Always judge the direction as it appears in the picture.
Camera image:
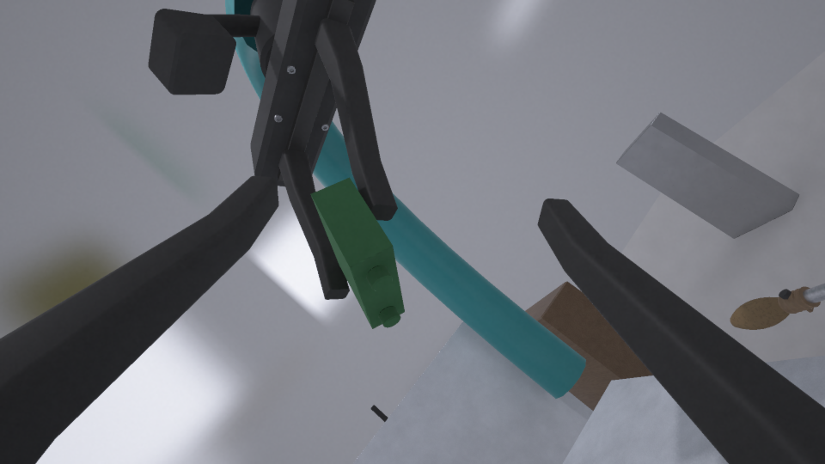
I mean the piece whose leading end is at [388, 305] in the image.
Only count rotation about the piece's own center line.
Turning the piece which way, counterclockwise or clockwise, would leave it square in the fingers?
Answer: Clockwise
